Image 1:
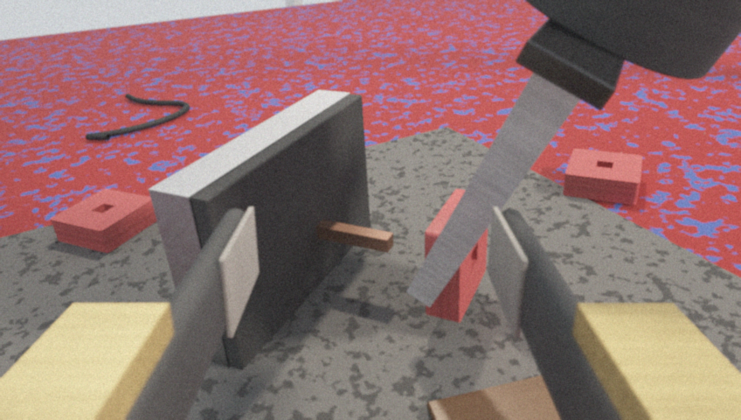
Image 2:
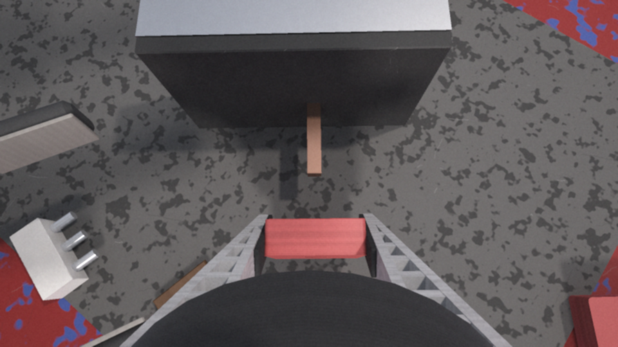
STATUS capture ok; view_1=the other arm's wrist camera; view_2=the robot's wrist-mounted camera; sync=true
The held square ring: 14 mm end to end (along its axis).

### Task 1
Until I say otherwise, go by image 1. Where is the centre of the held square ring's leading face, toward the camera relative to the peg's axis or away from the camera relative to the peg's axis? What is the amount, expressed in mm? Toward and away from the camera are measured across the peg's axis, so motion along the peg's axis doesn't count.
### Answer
0 mm
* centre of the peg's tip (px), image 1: (390, 242)
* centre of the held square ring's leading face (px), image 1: (441, 250)
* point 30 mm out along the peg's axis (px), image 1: (457, 256)
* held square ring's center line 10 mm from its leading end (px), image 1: (464, 254)
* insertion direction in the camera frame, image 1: [-0.90, -0.16, 0.40]
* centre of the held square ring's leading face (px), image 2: (315, 224)
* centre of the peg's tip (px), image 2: (314, 174)
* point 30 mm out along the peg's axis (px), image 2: (315, 240)
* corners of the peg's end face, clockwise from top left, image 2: (307, 173), (321, 173), (321, 176), (307, 176)
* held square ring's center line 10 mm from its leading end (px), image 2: (315, 247)
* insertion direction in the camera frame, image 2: [-0.01, -0.96, 0.27]
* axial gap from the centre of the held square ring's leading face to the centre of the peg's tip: 23 mm
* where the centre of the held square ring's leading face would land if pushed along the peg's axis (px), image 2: (315, 174)
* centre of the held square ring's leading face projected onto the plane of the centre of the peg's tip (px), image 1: (390, 240)
